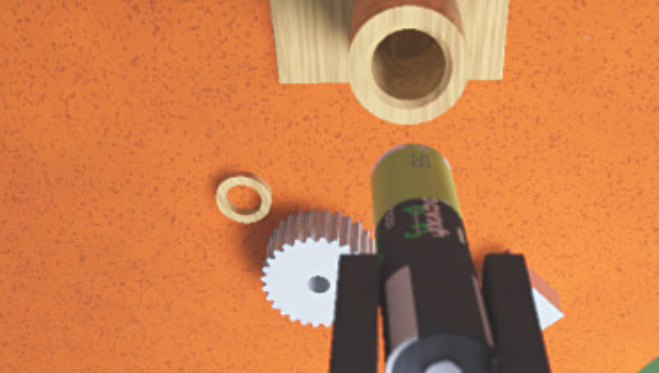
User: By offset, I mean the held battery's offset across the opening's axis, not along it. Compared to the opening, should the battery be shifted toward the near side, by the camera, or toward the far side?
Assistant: Toward the near side, 10.8 mm.
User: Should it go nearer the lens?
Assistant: Yes
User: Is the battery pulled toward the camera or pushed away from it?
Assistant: pushed
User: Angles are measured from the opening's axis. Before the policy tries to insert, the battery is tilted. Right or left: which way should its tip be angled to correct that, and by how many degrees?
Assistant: Right, 4 degrees
